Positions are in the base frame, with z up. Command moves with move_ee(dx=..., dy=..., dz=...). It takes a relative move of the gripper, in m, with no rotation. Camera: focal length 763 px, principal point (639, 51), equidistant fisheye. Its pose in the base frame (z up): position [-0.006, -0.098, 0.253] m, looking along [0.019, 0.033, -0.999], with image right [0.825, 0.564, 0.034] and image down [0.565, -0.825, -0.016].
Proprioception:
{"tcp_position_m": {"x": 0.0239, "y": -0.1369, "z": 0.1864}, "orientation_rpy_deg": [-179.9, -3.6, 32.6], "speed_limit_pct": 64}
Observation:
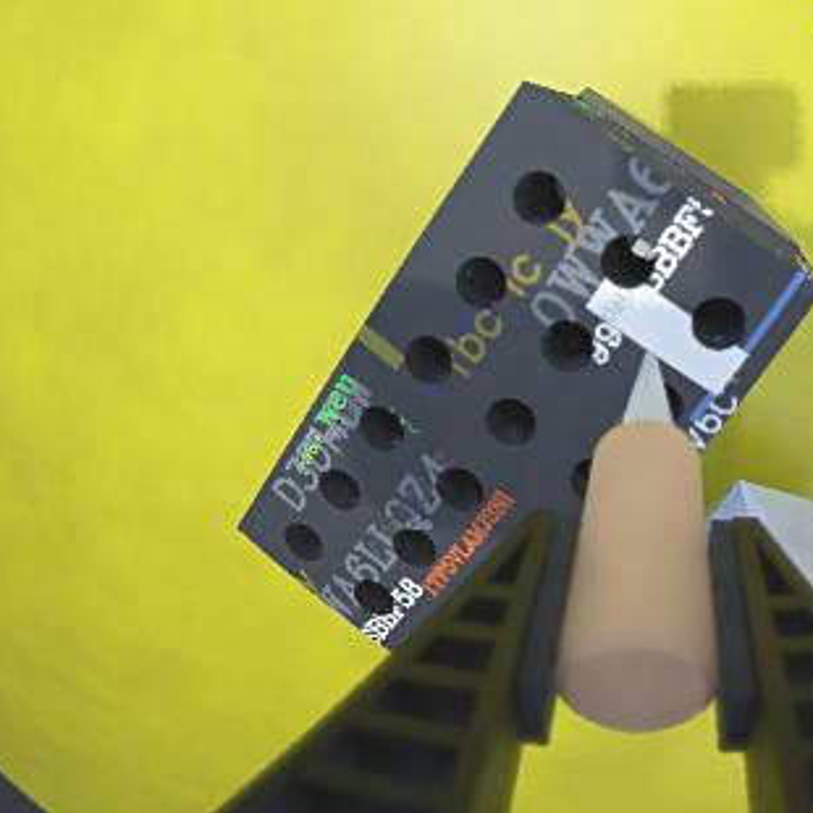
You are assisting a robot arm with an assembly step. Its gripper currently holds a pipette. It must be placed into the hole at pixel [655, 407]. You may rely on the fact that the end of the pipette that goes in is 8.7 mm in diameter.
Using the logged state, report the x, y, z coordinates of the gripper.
{"x": 0.0239, "y": -0.1369, "z": 0.1864}

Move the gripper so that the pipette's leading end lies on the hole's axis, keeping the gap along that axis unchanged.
move_ee(dx=0.0065, dy=-0.0086, dz=0.0012)
